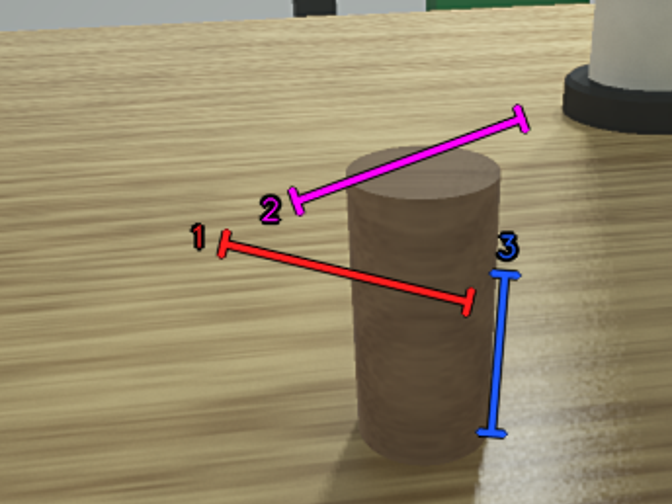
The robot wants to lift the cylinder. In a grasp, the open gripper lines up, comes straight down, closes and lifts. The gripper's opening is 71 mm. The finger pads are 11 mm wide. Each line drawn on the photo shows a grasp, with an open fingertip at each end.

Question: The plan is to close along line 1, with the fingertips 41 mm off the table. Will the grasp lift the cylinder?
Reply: No.
